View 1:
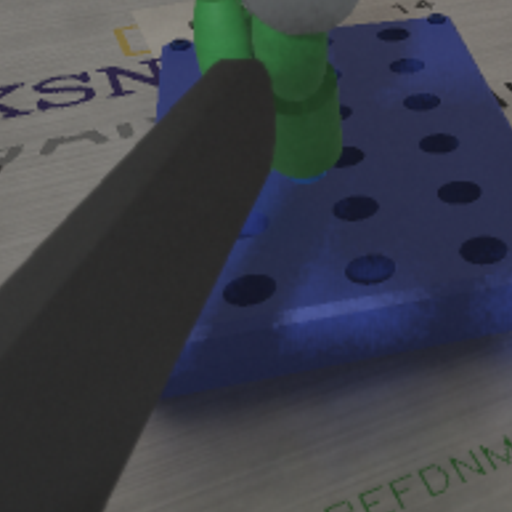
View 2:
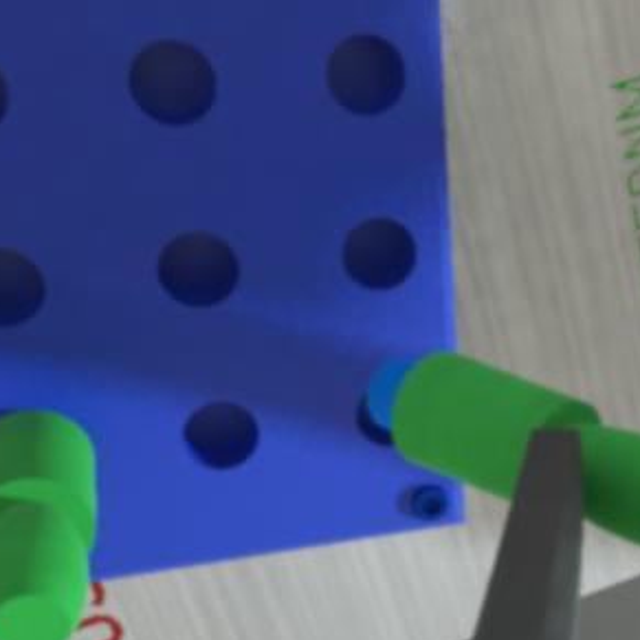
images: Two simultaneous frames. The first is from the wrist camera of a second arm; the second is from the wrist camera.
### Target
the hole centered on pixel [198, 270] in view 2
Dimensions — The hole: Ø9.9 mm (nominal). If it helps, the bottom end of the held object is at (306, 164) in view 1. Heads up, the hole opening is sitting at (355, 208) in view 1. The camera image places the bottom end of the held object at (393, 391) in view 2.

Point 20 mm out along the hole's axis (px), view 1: (348, 126)
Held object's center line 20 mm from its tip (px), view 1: (298, 106)
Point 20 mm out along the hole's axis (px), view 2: (214, 321)
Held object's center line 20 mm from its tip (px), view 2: (515, 439)
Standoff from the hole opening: 0.023 m
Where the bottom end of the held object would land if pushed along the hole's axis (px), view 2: (357, 328)
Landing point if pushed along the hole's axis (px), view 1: (317, 266)
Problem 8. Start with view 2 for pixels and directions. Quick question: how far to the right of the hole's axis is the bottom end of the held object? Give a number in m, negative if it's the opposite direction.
0.015
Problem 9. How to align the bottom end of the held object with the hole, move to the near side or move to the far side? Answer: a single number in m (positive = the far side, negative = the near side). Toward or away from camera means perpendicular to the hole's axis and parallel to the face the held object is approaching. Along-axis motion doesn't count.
-0.015
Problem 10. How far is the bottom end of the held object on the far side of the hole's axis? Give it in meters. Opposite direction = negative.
0.015
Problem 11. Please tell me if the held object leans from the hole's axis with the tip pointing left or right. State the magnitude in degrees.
29 degrees left
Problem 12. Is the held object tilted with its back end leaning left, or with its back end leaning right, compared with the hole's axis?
Right
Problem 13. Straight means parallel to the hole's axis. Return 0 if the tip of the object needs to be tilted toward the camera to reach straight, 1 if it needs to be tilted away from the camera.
1
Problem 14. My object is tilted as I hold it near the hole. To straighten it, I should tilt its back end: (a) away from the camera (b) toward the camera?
b
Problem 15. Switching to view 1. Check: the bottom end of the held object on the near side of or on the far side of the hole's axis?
Near side
